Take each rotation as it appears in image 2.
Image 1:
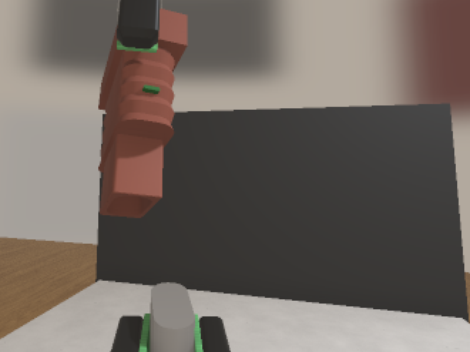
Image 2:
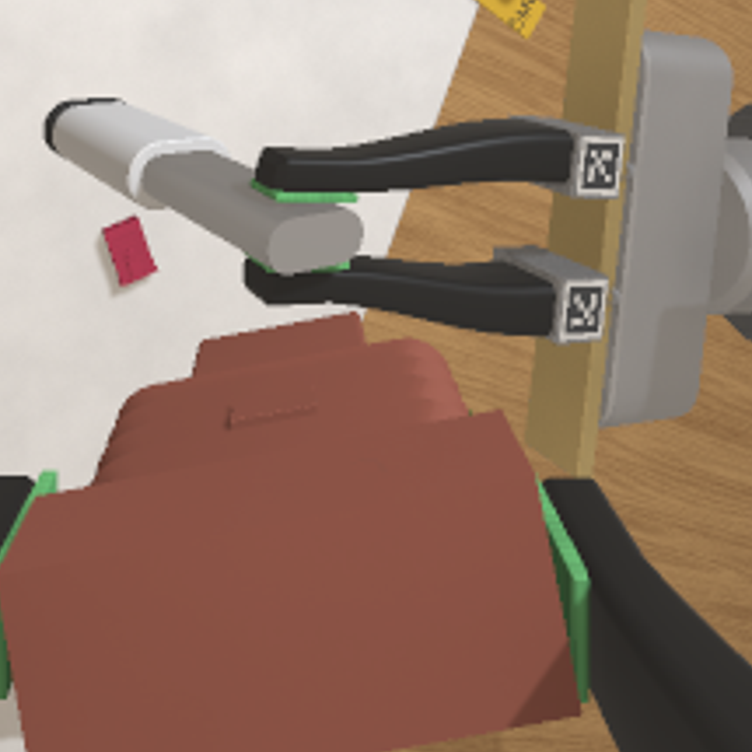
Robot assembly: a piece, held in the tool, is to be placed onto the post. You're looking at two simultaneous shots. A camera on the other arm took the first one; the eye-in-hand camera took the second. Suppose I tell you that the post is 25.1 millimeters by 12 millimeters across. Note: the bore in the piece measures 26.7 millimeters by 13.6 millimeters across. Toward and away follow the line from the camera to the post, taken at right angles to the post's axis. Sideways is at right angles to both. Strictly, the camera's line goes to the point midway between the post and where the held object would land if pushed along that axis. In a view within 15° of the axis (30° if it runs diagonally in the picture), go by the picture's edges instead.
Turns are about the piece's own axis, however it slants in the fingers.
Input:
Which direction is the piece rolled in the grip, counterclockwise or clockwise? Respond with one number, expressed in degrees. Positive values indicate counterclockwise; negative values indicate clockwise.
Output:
11
